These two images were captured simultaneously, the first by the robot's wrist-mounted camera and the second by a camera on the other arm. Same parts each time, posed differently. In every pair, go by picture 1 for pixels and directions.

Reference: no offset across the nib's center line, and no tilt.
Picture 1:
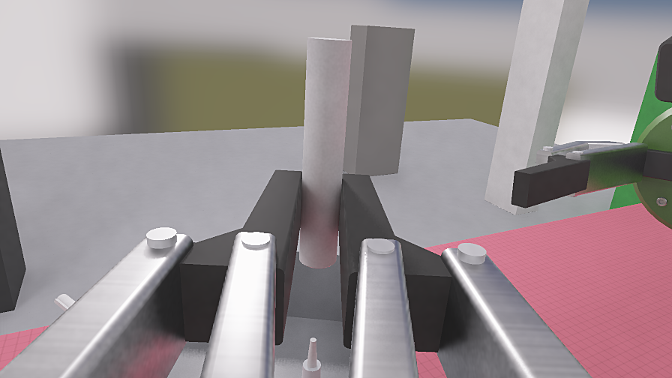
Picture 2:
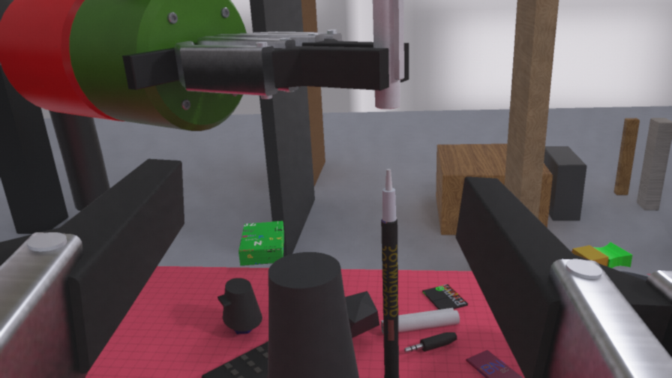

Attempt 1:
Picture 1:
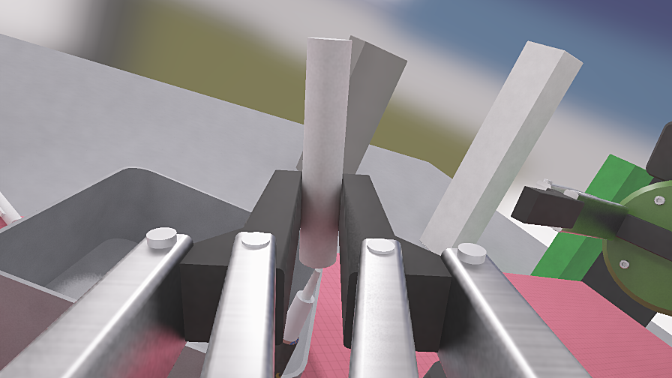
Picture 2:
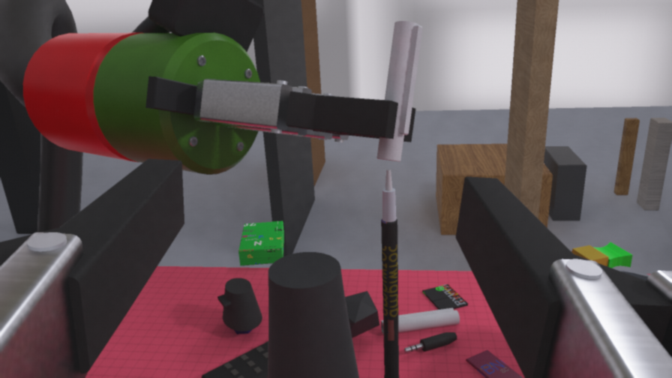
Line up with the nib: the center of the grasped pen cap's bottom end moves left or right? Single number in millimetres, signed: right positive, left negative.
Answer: +1.4
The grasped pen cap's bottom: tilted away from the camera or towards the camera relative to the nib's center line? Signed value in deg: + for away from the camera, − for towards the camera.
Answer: +4.7
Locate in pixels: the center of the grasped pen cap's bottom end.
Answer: [317, 259]
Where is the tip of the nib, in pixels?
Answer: [318, 270]

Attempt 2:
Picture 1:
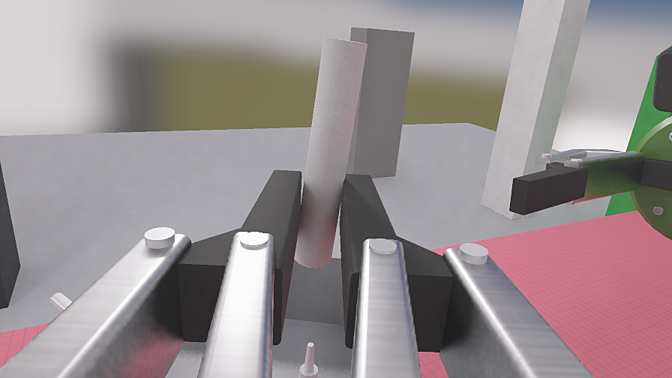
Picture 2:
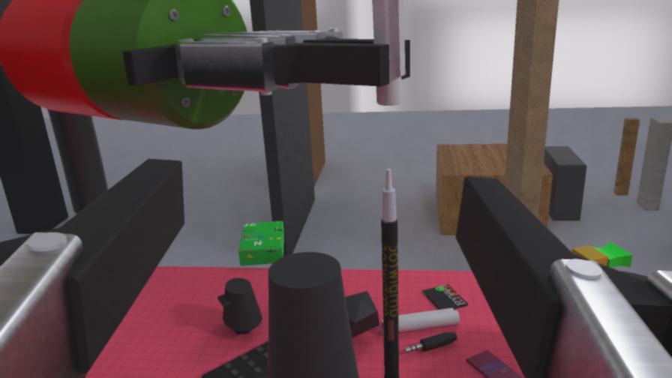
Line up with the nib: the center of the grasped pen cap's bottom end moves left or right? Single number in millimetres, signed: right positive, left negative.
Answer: +1.3
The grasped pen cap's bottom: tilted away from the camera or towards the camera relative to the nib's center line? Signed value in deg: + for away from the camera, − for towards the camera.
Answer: -0.8
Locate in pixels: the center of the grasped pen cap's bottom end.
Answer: [312, 259]
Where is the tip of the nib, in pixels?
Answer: [310, 344]

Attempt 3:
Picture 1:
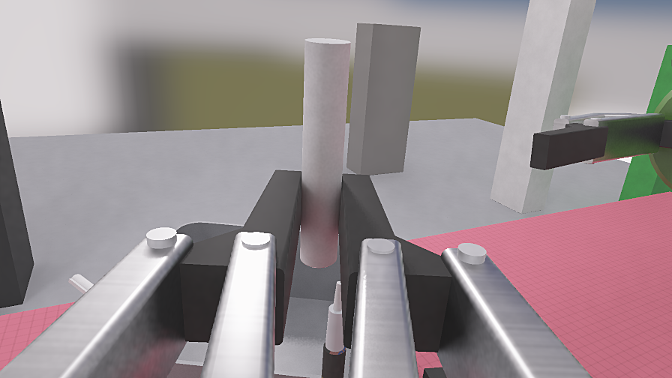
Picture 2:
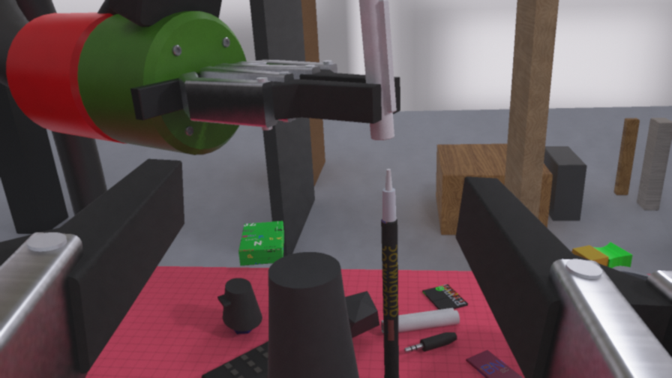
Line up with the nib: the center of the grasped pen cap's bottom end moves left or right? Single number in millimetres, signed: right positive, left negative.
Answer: +6.6
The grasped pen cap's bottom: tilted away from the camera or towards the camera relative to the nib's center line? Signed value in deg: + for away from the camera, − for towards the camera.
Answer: +4.2
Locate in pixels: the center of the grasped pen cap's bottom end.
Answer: [318, 257]
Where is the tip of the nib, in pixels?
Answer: [339, 282]

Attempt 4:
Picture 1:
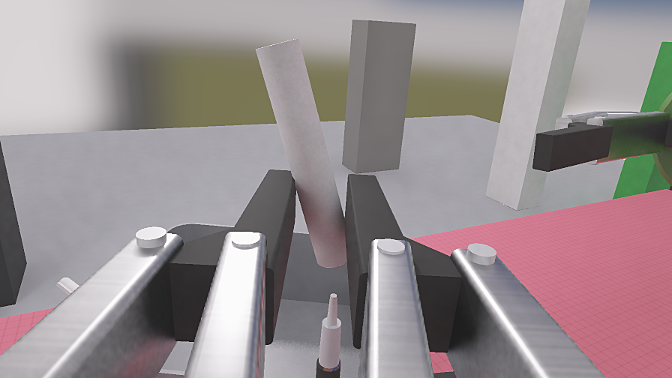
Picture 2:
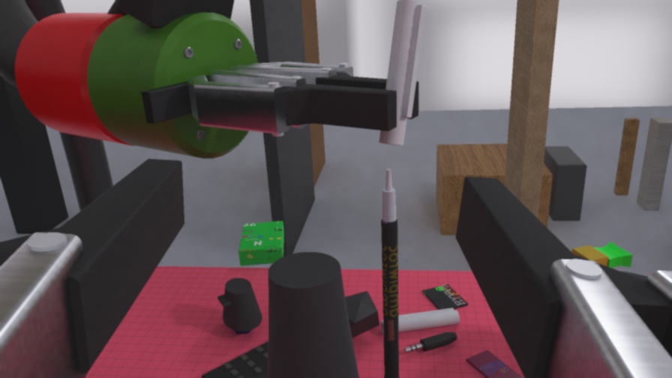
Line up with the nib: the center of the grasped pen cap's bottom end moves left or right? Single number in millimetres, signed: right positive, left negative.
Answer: +0.3
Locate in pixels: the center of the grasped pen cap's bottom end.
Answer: [335, 257]
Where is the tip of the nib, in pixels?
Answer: [333, 295]

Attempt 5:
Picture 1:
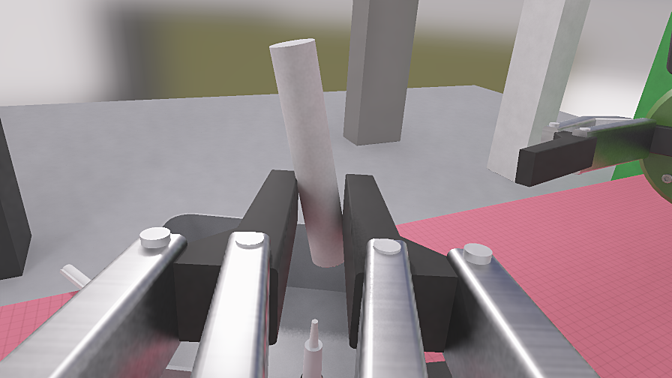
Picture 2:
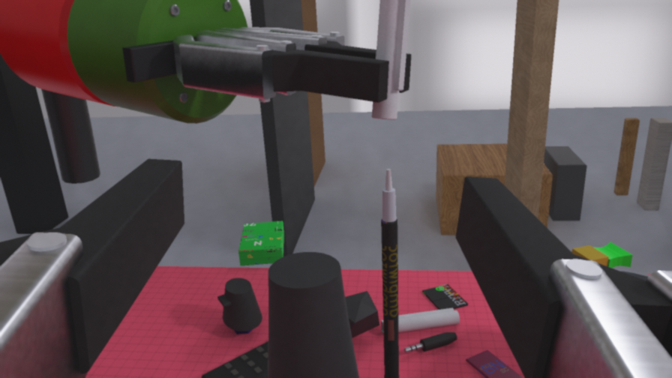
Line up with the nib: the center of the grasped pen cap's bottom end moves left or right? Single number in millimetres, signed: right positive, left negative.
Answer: -3.3
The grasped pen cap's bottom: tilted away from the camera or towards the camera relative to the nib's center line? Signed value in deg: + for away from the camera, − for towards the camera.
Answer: +0.5
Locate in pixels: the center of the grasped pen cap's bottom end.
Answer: [330, 257]
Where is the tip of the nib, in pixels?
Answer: [314, 321]
